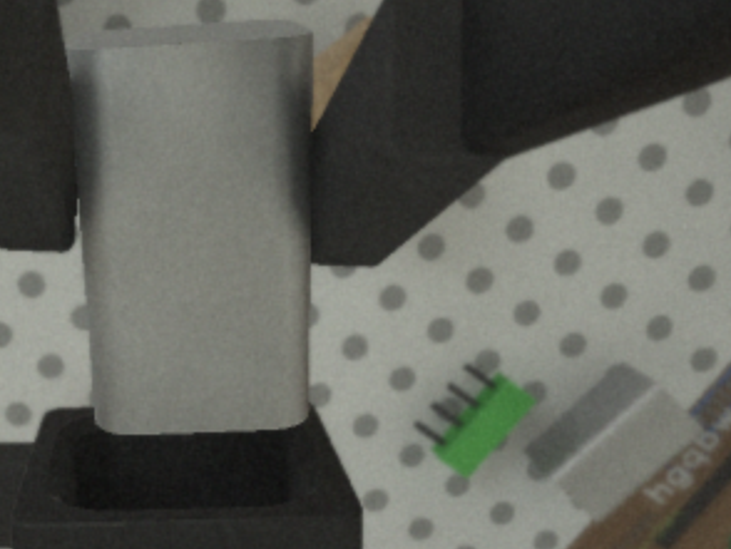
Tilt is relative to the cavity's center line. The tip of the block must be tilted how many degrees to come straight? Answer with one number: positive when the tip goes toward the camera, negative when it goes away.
+6.2°

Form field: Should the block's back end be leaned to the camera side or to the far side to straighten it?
The back end should be leaned 6.2° to the far side.

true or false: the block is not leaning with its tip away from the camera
false

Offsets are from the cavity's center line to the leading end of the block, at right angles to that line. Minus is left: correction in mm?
-2.4 mm
